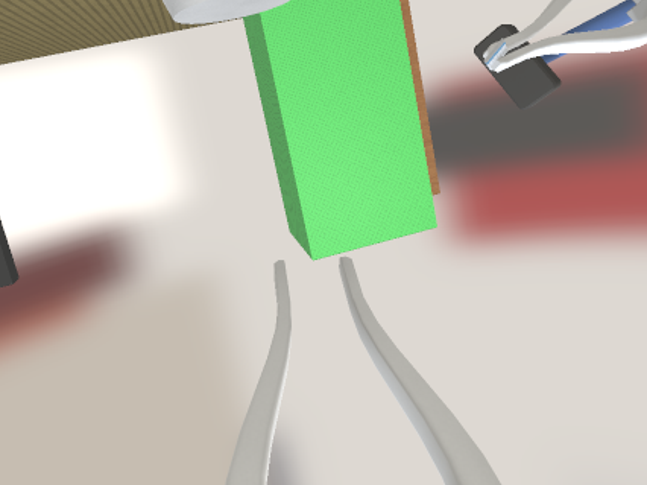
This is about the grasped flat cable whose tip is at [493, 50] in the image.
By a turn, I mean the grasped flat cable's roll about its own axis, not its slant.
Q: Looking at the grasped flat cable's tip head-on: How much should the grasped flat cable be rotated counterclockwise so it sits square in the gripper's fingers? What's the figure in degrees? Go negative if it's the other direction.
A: -17
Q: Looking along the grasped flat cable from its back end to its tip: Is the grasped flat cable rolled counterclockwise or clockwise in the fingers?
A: clockwise
